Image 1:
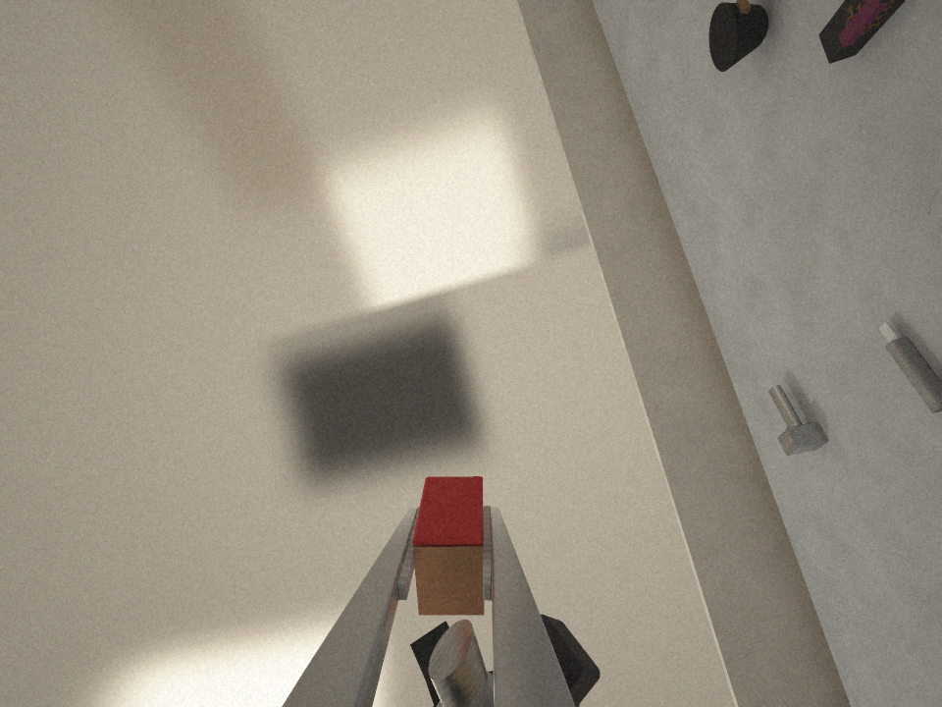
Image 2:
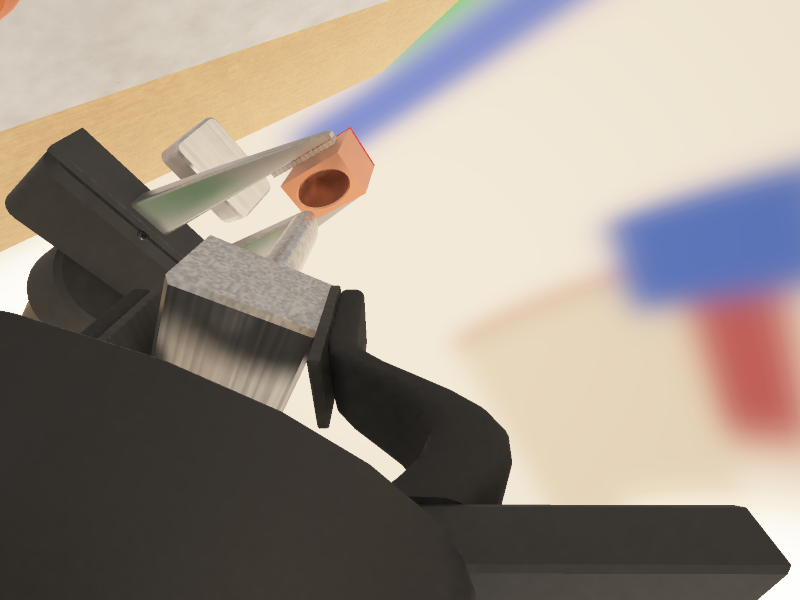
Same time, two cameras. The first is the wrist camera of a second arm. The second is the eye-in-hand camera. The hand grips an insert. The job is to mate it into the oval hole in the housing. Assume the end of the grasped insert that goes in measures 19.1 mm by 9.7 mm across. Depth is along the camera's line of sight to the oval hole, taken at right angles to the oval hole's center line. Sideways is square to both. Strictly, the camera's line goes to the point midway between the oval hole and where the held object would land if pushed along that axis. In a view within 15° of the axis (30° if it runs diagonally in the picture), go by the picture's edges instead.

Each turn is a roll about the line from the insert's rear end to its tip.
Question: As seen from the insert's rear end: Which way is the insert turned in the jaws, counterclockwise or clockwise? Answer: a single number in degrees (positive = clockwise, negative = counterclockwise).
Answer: 26
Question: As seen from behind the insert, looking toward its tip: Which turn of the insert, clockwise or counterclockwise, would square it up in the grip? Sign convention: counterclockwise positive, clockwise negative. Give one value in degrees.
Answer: 26
